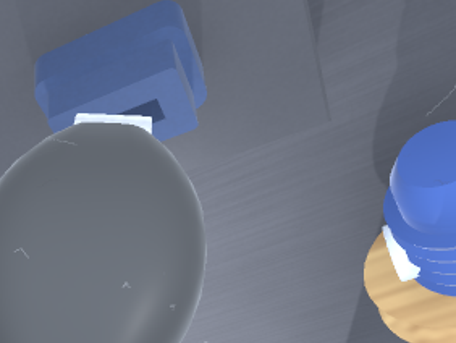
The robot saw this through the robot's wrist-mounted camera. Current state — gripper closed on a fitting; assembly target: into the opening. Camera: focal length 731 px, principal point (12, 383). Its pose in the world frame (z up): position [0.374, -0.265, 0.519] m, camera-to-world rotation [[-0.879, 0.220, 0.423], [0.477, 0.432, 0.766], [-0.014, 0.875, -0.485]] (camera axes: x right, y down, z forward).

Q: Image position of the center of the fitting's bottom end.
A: (114, 121)

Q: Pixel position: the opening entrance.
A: (122, 123)

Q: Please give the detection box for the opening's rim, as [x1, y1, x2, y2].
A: [80, 98, 165, 147]

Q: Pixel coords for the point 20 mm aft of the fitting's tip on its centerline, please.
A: (92, 238)

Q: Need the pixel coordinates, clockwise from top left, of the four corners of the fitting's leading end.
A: (78, 113), (150, 116), (150, 129), (79, 126)

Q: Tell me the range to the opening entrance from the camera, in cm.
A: 11.9 cm

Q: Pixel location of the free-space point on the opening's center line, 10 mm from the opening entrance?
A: (126, 172)

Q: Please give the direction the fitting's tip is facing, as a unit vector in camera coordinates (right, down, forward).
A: [0.20, -0.90, 0.39]

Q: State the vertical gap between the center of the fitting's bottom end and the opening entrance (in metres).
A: 0.0063

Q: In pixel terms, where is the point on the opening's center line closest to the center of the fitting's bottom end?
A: (125, 153)

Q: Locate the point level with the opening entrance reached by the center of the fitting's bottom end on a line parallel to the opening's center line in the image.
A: (112, 91)

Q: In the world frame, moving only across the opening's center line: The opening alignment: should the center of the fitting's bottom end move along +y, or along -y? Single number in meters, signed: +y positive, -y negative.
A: 0.0063

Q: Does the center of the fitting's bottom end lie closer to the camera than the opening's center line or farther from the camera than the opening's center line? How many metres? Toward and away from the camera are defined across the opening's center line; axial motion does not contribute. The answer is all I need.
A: 0.0062 m closer

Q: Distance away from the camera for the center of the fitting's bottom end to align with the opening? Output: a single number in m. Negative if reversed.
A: 0.0062

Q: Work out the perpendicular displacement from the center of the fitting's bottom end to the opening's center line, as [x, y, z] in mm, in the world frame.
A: [0.7, 6.3, 0.0]

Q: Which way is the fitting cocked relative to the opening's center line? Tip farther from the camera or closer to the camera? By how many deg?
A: 3° closer

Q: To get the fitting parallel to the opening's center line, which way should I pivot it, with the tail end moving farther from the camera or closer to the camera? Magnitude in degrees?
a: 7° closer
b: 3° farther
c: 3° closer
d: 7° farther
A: c

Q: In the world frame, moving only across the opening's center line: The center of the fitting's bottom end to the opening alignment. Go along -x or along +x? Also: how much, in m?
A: 0.0007 m +x

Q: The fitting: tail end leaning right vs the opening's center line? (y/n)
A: no

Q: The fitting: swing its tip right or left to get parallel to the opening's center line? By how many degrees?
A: 11° left

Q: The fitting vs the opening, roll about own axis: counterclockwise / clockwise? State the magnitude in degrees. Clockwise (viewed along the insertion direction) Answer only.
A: 21° clockwise

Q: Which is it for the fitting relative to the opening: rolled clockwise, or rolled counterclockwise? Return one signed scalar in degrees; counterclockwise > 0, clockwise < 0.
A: -21

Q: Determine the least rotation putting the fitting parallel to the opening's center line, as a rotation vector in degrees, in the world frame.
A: [0, -12, 0]
